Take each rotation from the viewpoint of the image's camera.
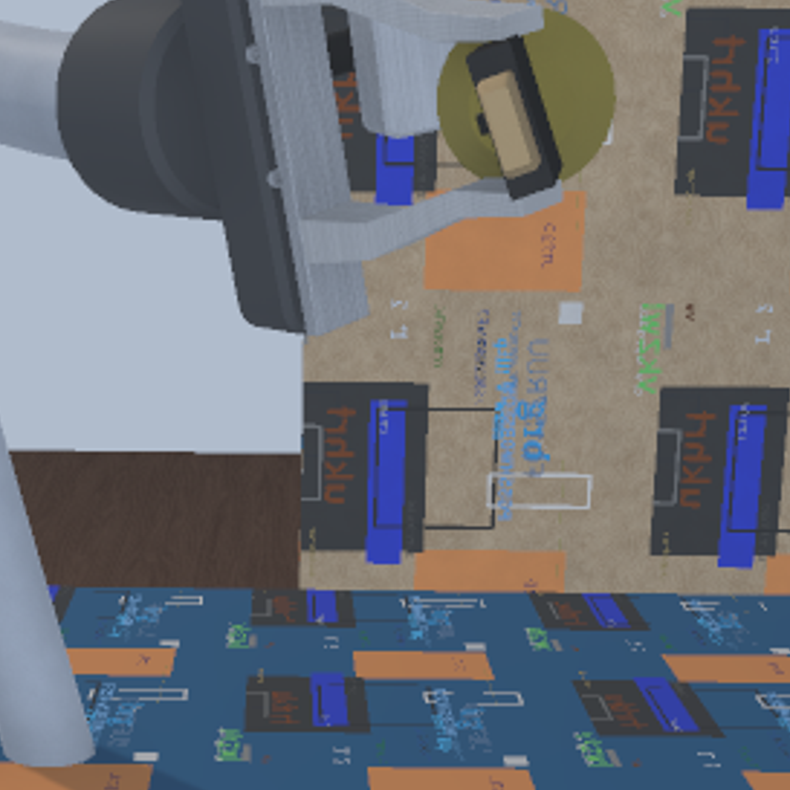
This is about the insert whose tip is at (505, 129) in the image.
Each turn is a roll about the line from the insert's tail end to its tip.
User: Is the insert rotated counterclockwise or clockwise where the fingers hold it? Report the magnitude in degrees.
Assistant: Counterclockwise, 11°
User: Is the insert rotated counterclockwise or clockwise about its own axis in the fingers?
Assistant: Counterclockwise
